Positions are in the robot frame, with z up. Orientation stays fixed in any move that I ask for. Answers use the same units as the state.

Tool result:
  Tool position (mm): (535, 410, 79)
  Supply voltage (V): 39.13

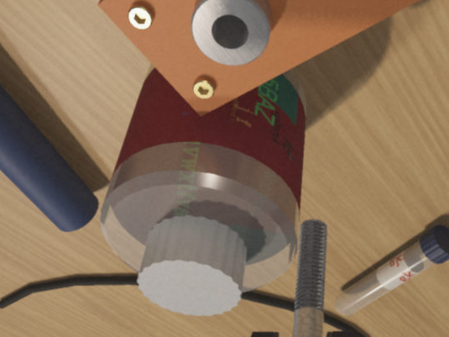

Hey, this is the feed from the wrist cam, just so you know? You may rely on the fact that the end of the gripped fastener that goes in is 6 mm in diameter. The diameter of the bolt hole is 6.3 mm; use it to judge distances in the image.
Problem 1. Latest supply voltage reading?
39.13 V

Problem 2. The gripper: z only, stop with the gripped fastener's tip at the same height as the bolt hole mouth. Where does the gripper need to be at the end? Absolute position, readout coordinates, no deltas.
(535, 410, 70)

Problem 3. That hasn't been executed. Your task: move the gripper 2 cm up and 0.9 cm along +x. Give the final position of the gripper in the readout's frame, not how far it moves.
(544, 410, 99)
